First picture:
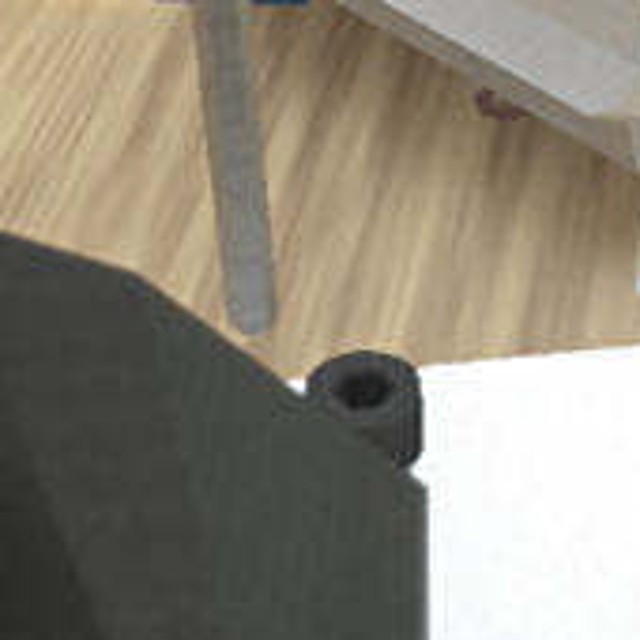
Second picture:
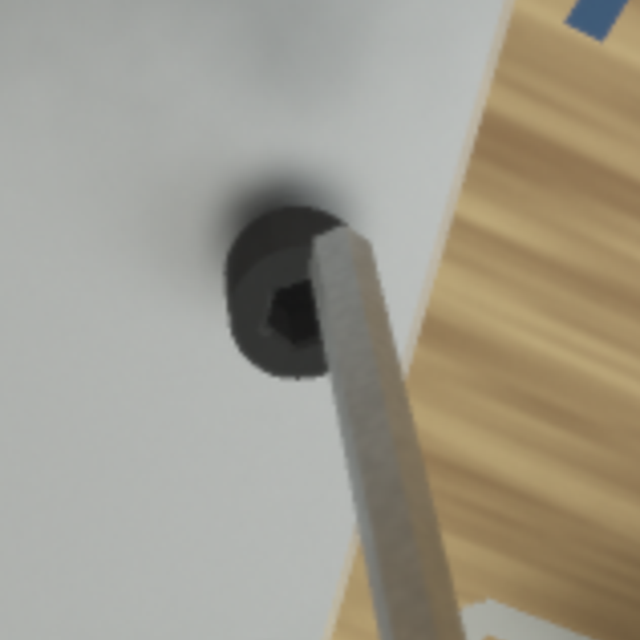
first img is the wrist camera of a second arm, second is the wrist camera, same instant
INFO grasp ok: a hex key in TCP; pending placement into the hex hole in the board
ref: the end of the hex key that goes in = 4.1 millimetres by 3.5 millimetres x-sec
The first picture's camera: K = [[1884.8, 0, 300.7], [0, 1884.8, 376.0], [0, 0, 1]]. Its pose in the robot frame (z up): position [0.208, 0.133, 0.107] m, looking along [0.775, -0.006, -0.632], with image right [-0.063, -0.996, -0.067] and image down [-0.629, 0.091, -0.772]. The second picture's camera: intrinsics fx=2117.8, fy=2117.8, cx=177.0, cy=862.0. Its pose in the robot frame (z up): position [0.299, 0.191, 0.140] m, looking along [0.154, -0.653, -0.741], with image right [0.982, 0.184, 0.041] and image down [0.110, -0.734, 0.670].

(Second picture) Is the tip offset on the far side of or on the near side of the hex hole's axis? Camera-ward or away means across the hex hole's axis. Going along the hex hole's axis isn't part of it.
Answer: Near side

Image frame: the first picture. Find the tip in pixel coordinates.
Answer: [253, 322]

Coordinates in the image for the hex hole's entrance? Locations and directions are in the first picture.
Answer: [363, 388]

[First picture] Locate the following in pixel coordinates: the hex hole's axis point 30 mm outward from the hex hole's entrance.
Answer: [343, 62]

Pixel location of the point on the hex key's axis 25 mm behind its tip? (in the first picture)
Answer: [223, 39]

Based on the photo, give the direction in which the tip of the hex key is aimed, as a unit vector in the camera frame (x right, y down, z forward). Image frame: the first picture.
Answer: [0.07, 0.77, 0.63]

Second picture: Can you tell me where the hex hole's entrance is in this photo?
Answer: [301, 314]

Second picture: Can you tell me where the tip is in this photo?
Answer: [339, 253]

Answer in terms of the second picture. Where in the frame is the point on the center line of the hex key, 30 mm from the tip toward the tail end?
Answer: [396, 519]

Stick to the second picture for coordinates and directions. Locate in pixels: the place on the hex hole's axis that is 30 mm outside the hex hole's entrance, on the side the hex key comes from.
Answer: [346, 567]

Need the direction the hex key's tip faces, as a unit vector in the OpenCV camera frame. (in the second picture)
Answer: [-0.04, -0.67, 0.74]

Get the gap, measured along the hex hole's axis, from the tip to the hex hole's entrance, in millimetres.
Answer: 7.8 mm

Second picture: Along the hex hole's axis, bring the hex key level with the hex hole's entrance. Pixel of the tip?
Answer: [327, 198]

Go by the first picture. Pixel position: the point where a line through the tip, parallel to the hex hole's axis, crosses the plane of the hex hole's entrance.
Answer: [261, 399]
